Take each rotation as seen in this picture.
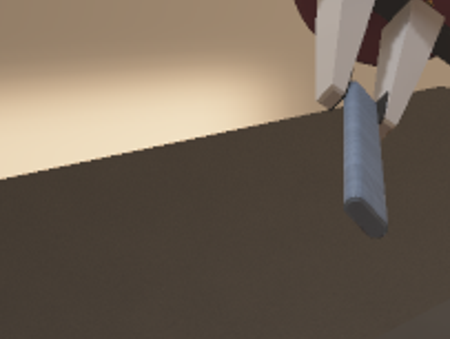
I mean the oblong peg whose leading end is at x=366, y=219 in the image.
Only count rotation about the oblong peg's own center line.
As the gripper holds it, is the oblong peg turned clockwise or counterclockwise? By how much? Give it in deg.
Clockwise, 16°

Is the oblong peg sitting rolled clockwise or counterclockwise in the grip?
Clockwise

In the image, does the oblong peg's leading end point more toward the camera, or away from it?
Toward
